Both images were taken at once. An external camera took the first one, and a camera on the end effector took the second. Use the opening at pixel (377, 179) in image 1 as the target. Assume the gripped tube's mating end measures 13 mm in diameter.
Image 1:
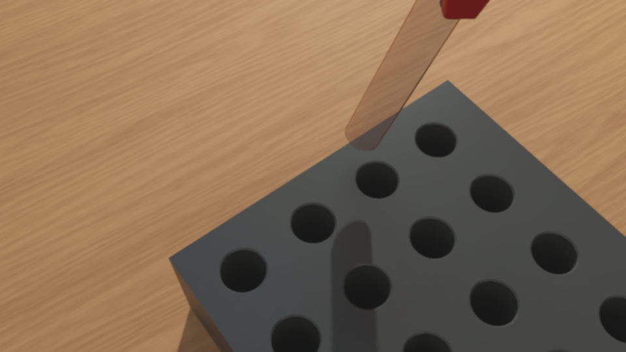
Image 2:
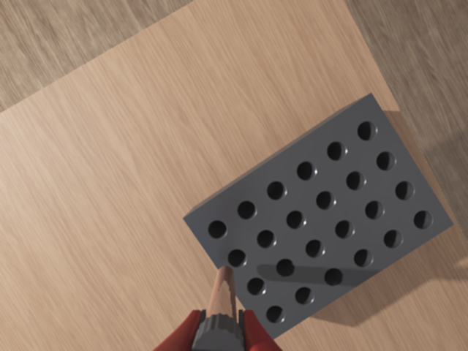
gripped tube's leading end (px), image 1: [361, 136]
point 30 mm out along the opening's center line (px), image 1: [386, 130]
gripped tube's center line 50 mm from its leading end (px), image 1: [421, 37]
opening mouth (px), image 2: [237, 258]
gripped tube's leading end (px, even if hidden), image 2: [225, 274]
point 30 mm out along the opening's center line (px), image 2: [237, 278]
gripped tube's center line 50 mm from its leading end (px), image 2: [223, 298]
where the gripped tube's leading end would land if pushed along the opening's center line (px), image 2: [226, 265]
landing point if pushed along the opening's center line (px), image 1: [358, 159]

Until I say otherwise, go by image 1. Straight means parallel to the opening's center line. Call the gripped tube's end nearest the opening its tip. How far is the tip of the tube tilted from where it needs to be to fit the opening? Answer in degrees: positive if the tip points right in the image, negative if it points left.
-15°

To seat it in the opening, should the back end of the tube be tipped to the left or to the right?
left

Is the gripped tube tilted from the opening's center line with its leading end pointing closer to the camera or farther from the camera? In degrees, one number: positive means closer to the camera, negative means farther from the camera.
3

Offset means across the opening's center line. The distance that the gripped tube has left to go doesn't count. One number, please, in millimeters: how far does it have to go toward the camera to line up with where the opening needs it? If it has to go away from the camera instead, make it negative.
+7 mm

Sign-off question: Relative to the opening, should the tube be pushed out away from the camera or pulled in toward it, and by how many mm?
In toward the camera, 7 mm

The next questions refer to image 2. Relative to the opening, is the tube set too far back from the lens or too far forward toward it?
Too far back from the lens, 6 mm.

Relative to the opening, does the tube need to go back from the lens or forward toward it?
Forward toward the lens, 6 mm.
